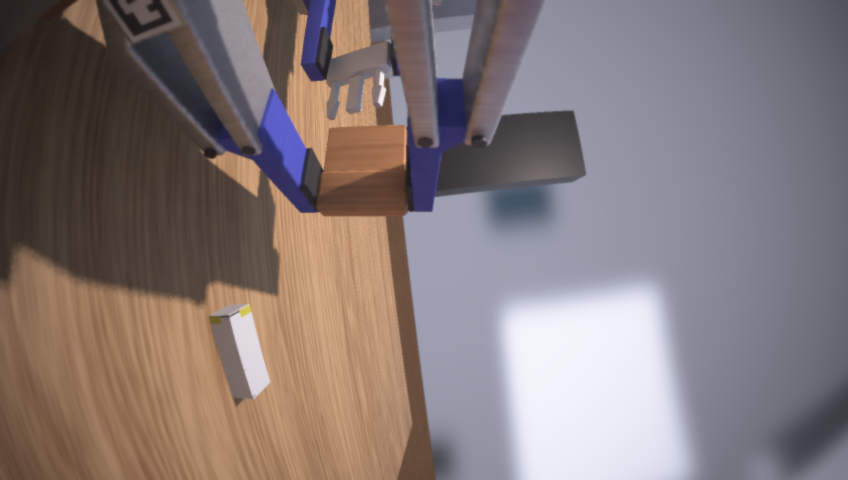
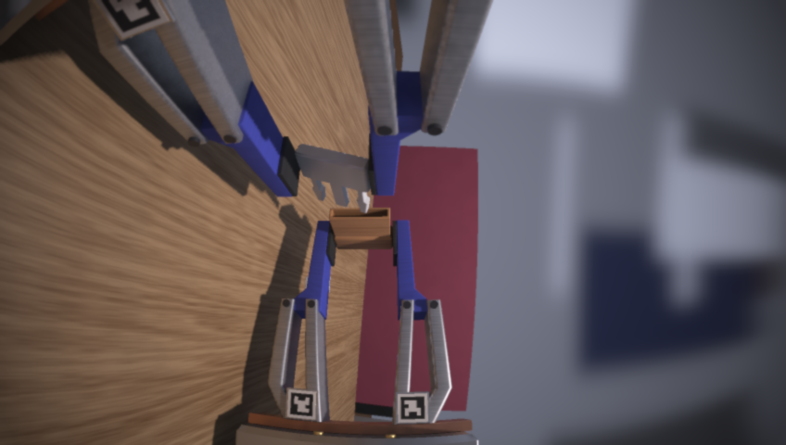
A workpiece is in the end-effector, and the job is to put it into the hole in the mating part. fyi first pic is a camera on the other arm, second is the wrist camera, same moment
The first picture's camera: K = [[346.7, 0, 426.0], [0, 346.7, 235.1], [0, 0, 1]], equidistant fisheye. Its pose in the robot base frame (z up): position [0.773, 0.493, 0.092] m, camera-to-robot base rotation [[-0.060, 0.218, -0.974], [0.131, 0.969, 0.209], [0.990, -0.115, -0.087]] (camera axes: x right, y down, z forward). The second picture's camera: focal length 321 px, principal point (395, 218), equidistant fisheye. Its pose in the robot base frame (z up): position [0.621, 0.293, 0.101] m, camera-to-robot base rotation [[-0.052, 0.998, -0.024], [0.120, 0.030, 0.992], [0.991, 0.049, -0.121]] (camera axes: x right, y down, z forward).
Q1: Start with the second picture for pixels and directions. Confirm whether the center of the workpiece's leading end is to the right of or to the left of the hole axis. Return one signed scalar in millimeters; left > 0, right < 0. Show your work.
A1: Leading end at (342, 203), hole at (359, 213)
Gap along the axis ≈ 11.0 mm
Pushed straight in, it lands at (345, 213)
Its miss has a component of 13.7 px left
Scale that way ≈ 1.72 px/mm
Offset = 13.7 / 1.72 = 8.0 mm
=> 8.0
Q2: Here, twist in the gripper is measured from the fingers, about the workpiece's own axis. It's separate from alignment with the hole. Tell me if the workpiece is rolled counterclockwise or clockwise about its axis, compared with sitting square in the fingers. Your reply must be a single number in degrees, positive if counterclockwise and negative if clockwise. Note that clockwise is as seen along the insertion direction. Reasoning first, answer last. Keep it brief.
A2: Across its leading end, its midline runs from (319, 196) to (367, 210)
Square in the fingers, that would run from (317, 203) to (369, 202)
So it's rolled about 18° clockwise
=> -18
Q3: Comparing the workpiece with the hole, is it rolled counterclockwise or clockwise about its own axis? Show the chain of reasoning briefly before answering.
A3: Across its leading end, its midline runs from (319, 196) to (367, 210)
Matched to the hole, that would run from (317, 203) to (369, 202)
So it's rolled about 18° clockwise
=> Clockwise
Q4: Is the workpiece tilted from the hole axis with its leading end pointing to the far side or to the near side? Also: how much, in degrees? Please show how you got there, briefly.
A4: If it were straight, the workpiece would be seen about 33° from end-on
It's seen about 33° from end-on
Its rear end leans 33 - 33 = 0°
=> 0 degrees
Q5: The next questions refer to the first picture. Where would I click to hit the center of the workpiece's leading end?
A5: (353, 111)
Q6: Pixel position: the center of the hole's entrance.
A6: (368, 129)
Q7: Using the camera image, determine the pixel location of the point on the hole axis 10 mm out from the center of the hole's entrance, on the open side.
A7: (369, 112)
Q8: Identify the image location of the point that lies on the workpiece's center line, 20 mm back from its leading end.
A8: (357, 80)
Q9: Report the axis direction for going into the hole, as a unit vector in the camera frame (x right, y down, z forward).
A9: [0.00, 0.96, -0.27]
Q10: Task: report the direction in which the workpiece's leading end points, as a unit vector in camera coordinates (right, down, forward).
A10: [0.01, 0.96, -0.26]
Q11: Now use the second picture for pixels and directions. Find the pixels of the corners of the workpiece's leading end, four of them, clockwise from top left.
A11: (321, 193), (368, 206), (366, 213), (318, 199)
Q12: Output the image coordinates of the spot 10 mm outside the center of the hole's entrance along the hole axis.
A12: (357, 203)
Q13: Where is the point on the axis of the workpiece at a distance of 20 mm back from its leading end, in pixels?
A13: (337, 182)
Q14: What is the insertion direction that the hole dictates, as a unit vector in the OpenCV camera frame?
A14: [-0.01, 0.49, 0.87]
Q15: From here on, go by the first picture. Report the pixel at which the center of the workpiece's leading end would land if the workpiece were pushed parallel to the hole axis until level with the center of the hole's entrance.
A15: (350, 130)
